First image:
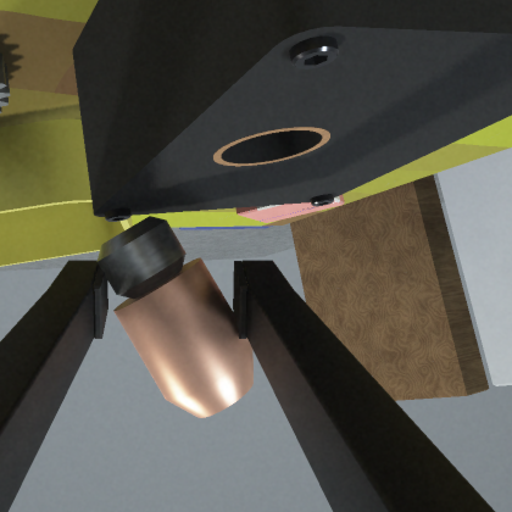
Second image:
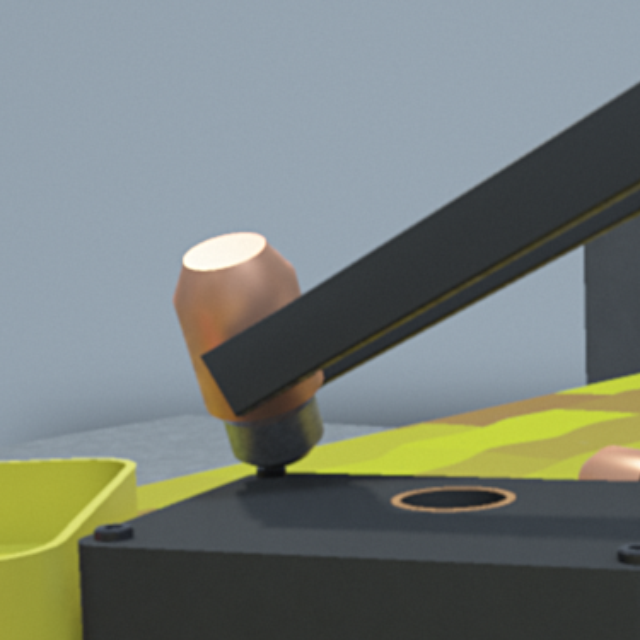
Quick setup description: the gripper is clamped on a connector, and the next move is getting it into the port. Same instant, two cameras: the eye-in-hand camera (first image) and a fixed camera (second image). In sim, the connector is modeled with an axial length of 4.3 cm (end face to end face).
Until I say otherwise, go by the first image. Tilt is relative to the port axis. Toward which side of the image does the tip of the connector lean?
Left
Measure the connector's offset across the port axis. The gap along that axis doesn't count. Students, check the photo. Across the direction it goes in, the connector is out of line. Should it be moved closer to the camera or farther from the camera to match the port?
Closer
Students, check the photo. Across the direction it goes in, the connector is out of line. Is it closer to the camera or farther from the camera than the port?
Farther
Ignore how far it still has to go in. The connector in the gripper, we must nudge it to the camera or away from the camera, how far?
To the camera, 29.9 mm.
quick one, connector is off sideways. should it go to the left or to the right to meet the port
to the right
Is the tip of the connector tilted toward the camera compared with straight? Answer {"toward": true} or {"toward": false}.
{"toward": true}
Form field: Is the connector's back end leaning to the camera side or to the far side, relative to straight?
The back end leans 12.6° to the far side.
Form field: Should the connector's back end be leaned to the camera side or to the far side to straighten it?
The back end should be leaned 12.6° to the camera side.
